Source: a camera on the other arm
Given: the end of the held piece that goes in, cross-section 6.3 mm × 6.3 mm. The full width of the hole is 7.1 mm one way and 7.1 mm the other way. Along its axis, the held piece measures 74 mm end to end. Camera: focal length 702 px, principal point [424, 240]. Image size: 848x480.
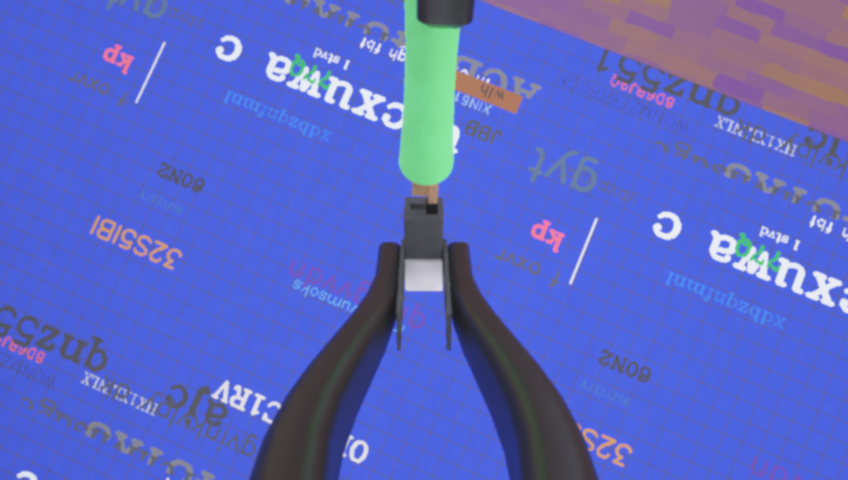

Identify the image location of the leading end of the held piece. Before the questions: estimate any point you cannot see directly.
[424, 193]
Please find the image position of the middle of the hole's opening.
[423, 206]
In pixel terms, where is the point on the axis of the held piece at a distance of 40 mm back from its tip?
[430, 67]
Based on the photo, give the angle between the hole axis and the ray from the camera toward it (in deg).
57°
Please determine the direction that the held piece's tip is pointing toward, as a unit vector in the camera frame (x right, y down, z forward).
[-0.03, 0.59, 0.81]
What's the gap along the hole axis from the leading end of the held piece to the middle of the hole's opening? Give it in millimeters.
3.7 mm
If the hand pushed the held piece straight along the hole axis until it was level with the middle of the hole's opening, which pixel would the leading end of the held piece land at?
[424, 206]
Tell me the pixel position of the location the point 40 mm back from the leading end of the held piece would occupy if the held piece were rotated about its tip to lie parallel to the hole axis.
[424, 35]
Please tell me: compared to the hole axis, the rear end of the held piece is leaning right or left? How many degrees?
Right, 2°
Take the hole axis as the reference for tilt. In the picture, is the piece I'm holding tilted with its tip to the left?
Yes
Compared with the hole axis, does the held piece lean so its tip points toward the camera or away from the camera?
Away
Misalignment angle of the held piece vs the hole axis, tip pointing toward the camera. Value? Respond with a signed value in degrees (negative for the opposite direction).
-19
